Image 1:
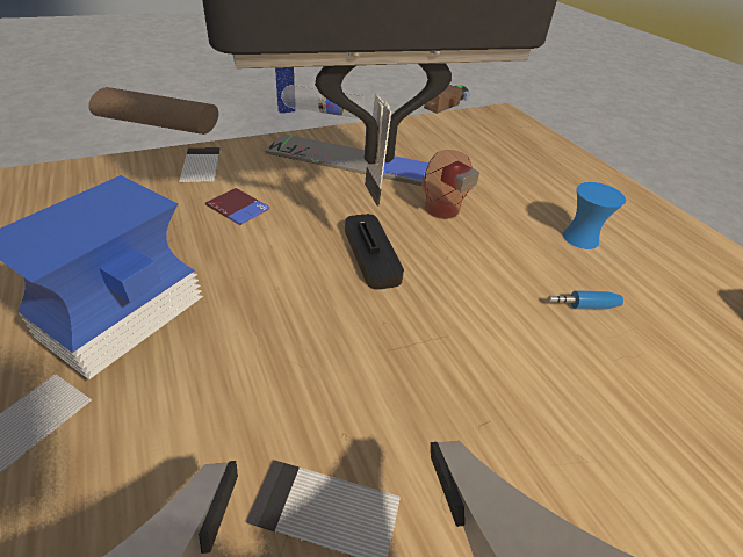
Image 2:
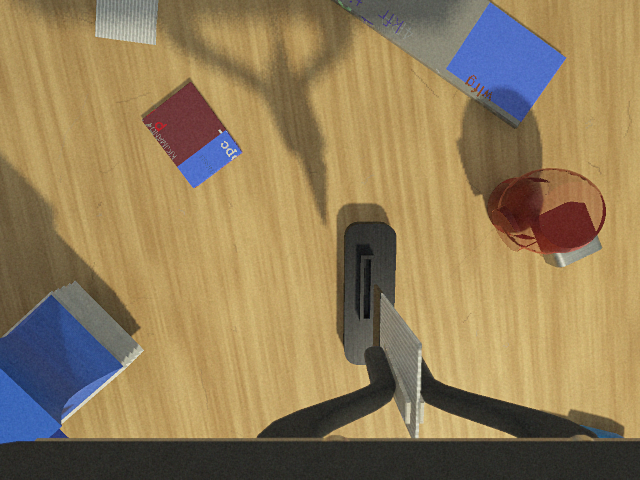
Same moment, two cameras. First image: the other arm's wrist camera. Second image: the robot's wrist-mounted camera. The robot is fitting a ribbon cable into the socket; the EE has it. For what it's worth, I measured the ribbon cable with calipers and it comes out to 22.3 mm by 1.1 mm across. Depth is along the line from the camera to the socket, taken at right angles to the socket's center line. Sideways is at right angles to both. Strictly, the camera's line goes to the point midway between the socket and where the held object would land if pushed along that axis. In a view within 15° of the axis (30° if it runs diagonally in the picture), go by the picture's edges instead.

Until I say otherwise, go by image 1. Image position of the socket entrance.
(368, 233)
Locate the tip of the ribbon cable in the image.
(371, 194)
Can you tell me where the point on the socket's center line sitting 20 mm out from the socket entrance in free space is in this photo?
(370, 203)
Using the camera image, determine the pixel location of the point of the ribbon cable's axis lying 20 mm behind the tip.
(376, 158)
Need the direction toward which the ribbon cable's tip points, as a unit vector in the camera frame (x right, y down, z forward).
[-0.11, 0.76, 0.64]
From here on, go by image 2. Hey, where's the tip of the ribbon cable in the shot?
(374, 318)
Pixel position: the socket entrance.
(367, 289)
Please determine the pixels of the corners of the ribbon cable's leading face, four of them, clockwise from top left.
(373, 284), (377, 284), (375, 352), (372, 352)
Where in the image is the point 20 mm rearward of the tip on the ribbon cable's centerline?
(388, 343)
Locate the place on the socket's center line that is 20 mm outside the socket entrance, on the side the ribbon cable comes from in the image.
(374, 306)
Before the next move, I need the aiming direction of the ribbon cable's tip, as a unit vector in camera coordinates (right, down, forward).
[-0.05, -0.14, 0.99]
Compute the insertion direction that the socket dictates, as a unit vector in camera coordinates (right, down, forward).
[0.00, -0.16, 0.99]
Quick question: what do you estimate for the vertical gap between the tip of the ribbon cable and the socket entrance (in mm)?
26.5 mm
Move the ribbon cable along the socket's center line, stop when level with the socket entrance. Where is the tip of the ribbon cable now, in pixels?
(365, 294)
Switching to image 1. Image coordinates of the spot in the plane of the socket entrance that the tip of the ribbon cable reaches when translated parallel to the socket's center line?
(368, 236)
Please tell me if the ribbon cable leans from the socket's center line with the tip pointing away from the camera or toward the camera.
toward
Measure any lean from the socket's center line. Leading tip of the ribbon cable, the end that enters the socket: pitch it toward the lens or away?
Away
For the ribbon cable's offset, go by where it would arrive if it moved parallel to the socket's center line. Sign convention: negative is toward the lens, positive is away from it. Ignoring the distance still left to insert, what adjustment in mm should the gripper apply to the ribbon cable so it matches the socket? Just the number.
2.1
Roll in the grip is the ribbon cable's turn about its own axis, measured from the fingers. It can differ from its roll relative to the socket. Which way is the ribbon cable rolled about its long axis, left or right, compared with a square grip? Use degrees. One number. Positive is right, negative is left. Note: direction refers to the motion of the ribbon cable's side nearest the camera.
0
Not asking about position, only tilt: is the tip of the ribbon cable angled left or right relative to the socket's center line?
left
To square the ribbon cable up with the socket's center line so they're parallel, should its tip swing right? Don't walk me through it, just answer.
yes
